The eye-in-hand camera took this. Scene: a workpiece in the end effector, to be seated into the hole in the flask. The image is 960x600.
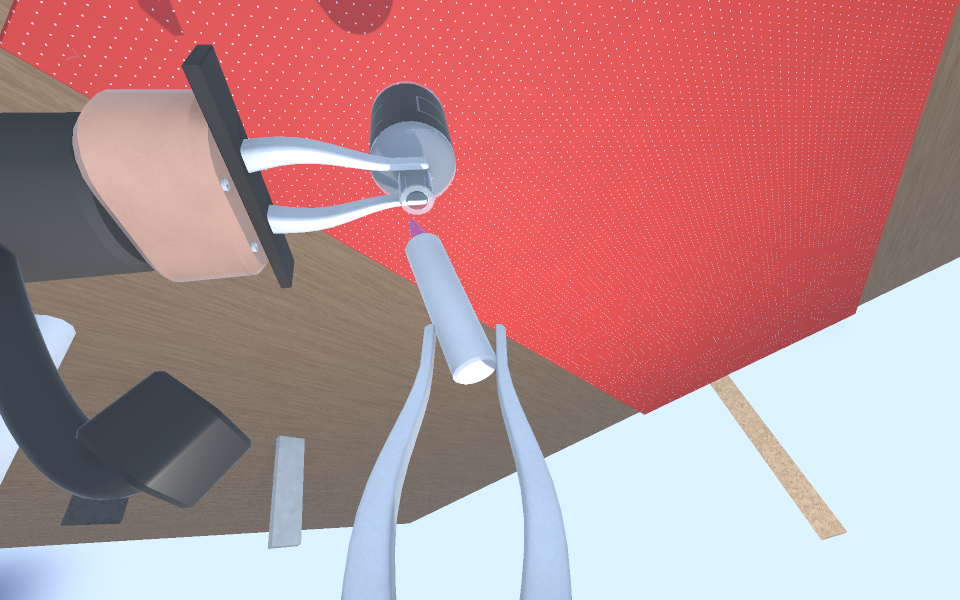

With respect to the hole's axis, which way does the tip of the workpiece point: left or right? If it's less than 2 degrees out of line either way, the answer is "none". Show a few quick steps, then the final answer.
Tip at [411, 220]
50 mm back along its center line: [443, 295]
If it were straight, that would be at [418, 299]
The difference has a component of 25.7 px right
At about 2.56 px/mm, that's 25.7 / 2.56 = 10.0 mm
Its tail end leans asin(10.0 / 50) = 12° that way, so its tip points left
Answer: Left

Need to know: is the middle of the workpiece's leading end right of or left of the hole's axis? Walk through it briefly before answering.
Tip at [411, 220], hole at [417, 200]
Gap along the axis ≈ 17.7 mm
Pushed straight in, it lands at [410, 199]
Its miss has a component of 6.8 px left
Scale that way ≈ 1.99 px/mm
Offset = 6.8 / 1.99 = 3.4 mm
Answer: Left
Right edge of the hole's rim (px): [428, 200]
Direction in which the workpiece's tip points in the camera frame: [-0.36, -0.72, 0.59]
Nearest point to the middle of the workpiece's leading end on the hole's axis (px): [419, 221]
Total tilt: 12 degrees
